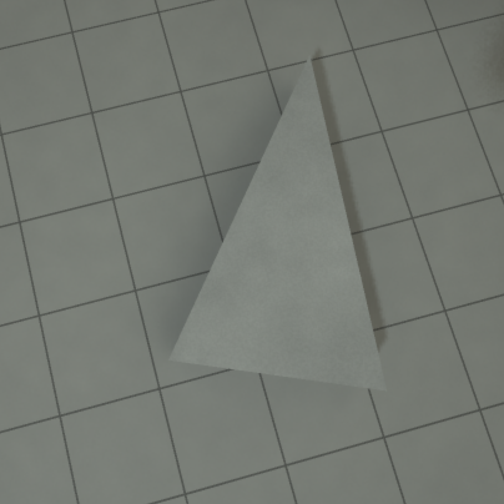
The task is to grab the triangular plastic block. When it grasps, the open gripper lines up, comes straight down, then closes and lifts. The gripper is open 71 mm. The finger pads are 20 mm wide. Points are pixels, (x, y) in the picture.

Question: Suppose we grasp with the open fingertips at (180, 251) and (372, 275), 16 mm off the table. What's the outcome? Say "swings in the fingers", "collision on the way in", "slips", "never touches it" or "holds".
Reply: holds
